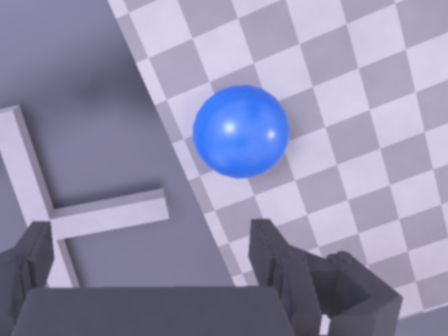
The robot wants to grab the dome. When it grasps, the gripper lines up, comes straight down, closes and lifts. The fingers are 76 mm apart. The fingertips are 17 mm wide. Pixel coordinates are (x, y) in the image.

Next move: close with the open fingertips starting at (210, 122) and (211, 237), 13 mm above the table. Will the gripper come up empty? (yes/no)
yes
